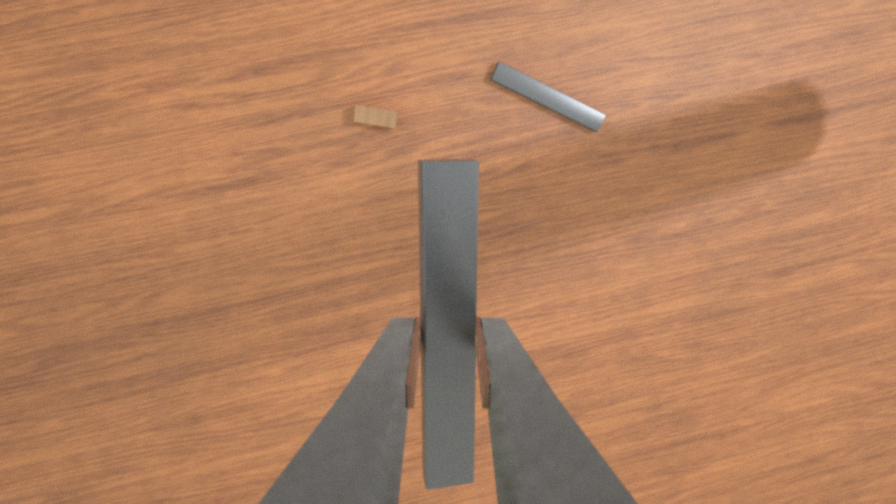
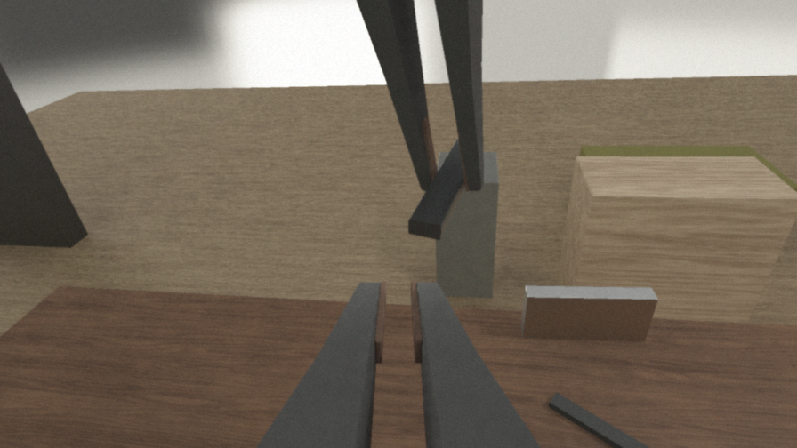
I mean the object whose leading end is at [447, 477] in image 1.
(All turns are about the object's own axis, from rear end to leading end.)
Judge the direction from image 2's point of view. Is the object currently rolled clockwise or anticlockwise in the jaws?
Clockwise

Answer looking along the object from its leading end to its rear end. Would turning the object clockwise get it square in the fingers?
No

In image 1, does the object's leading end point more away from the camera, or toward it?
Away

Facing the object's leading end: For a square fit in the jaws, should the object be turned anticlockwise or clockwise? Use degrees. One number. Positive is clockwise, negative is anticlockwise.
-12
